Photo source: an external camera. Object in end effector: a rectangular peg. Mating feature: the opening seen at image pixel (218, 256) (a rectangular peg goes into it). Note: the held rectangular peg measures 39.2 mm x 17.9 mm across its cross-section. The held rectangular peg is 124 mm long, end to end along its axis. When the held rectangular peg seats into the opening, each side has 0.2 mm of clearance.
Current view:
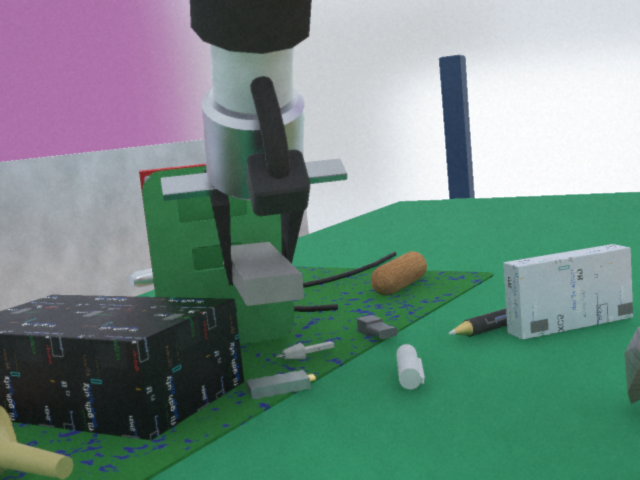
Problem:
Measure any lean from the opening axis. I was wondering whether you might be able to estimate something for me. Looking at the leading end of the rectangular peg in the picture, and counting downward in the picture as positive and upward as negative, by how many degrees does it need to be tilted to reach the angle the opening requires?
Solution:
+2°
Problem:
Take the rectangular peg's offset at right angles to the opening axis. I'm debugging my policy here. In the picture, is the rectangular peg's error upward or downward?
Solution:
Upward
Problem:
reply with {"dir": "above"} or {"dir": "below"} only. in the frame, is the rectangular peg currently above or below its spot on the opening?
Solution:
{"dir": "above"}
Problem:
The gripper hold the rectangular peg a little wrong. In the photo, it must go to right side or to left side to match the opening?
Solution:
Left side
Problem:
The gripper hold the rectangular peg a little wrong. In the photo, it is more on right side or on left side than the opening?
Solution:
Right side
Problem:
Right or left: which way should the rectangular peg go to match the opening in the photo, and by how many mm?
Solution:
Left, 22.7 mm
